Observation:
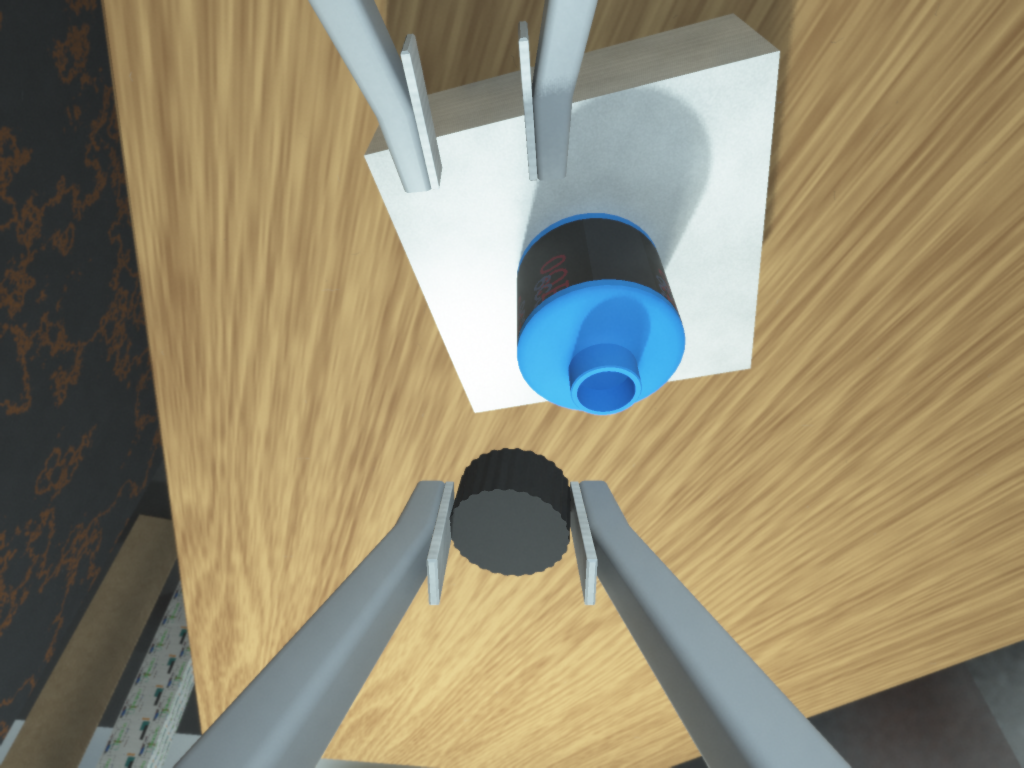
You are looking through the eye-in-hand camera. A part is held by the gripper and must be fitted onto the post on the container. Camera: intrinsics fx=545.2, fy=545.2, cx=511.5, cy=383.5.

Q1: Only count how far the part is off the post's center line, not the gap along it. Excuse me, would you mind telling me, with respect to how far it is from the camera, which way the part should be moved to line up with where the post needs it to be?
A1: Farther from the camera
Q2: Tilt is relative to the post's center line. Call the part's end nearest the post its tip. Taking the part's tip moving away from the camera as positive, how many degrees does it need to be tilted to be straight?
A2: -14°
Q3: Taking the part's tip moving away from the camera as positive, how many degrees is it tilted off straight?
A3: 14°
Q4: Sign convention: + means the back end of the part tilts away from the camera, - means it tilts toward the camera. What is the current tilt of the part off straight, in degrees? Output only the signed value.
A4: -14
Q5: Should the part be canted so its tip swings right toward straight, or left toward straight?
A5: Left
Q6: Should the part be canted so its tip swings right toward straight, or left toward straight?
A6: Left
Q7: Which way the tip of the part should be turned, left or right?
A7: It should be turned to the left.
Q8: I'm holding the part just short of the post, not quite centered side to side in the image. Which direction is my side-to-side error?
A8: Leftward.
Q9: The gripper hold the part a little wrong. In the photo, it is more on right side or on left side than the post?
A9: Left side
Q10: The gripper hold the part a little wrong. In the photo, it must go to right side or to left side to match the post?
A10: Right side
